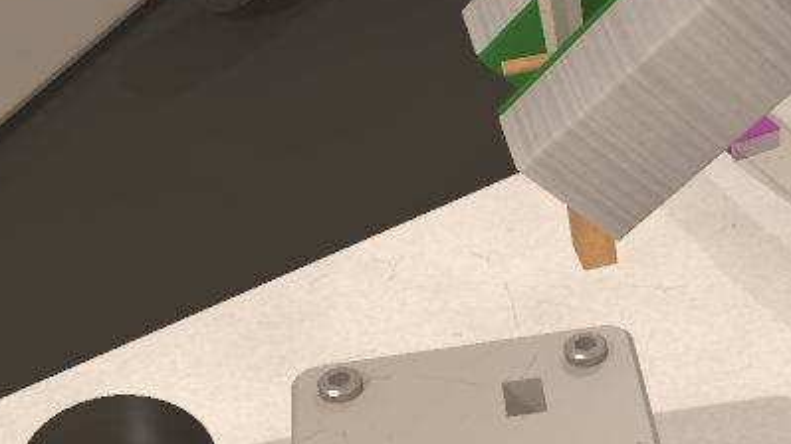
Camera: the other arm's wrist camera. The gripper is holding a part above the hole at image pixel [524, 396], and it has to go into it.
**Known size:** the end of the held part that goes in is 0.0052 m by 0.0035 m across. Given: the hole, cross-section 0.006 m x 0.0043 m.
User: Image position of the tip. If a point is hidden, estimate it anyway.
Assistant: [595, 255]
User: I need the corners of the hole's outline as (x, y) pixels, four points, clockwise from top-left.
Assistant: [501, 382], [540, 376], [547, 411], [506, 417]
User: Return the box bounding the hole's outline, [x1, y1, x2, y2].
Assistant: [501, 376, 547, 417]
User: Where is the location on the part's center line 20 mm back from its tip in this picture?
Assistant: [568, 73]
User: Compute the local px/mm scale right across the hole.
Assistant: 9.5
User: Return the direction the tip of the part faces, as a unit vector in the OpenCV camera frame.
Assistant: [0.10, 0.83, 0.55]
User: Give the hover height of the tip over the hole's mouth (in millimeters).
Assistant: 16.7 mm
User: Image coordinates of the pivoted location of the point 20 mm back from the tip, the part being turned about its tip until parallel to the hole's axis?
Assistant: [579, 79]
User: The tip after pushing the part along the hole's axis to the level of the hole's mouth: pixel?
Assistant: [607, 384]
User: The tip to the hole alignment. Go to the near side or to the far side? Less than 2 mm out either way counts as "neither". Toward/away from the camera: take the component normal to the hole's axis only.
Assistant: neither
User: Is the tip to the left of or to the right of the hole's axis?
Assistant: Right
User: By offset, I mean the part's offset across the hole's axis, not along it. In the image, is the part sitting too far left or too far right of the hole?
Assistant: Right
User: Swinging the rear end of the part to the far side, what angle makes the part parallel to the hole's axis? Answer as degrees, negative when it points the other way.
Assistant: -4
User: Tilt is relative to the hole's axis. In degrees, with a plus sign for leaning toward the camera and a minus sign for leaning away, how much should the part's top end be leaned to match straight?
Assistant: +4°
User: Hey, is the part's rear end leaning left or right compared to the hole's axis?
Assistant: Left
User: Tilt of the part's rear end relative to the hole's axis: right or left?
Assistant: Left
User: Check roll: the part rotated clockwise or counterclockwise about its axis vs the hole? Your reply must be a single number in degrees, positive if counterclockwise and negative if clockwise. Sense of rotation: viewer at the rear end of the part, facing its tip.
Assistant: +5
